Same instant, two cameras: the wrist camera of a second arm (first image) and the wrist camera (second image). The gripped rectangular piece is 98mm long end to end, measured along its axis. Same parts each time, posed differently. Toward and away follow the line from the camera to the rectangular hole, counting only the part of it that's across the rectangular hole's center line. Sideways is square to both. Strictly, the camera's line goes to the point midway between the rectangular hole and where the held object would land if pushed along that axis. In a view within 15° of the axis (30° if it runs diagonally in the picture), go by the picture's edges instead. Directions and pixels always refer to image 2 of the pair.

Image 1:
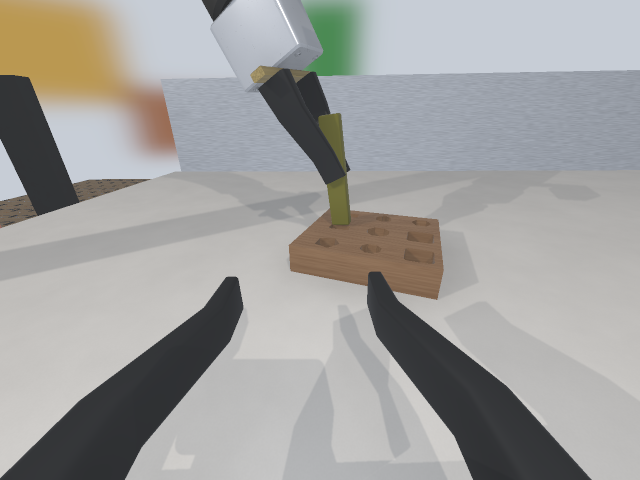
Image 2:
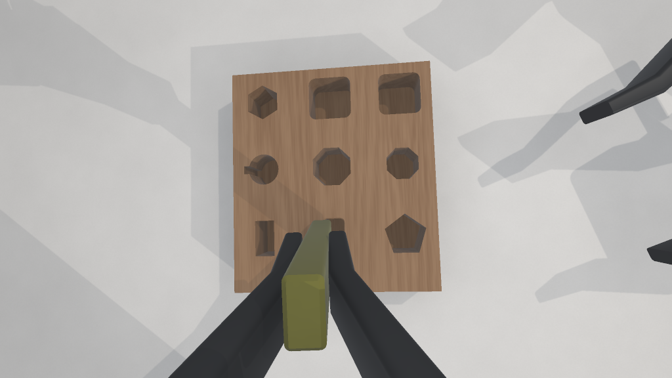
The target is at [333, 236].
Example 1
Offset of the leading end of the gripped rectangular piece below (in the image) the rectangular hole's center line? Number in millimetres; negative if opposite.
0
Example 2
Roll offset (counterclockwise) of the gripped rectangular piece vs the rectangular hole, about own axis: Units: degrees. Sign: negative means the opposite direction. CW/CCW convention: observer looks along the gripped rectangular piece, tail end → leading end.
0
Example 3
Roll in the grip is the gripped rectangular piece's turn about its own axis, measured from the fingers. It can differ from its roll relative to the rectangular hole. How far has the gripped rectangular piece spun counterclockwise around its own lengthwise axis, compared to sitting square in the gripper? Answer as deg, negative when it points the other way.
0
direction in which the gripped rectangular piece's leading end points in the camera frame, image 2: [0.00, -0.04, 1.00]

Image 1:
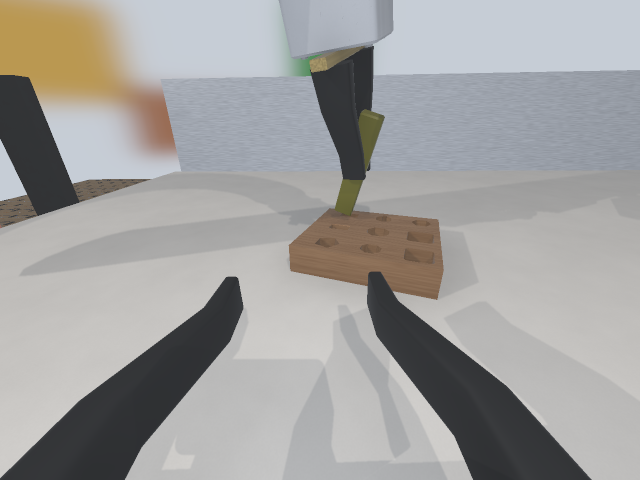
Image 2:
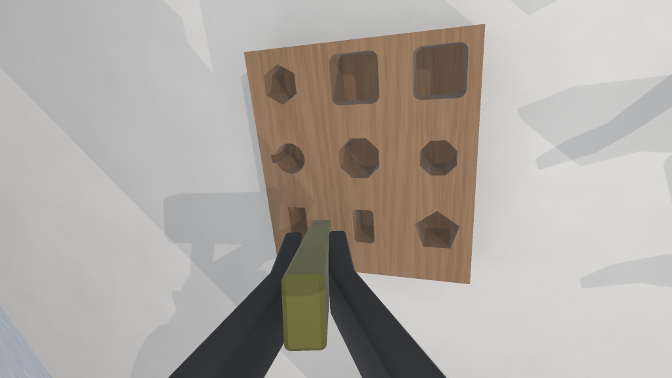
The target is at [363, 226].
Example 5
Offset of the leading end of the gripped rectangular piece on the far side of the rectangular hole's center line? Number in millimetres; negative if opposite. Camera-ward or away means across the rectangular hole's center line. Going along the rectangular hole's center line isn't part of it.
12
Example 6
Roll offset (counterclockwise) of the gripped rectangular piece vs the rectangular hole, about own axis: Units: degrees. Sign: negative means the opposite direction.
0
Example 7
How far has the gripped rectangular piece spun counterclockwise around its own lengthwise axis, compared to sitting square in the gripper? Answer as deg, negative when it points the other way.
0
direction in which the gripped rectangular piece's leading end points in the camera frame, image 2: [0.00, -0.04, 1.00]
